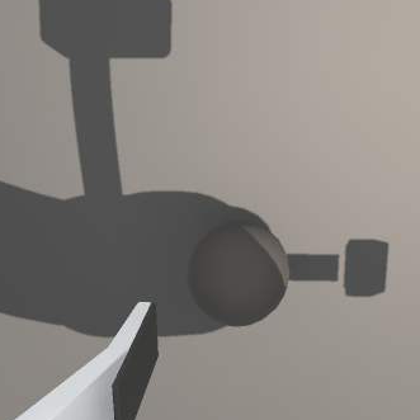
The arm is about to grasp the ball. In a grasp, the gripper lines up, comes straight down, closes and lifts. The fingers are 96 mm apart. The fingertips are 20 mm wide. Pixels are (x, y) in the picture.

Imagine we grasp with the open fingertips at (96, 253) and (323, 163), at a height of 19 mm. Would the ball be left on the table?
Yes.
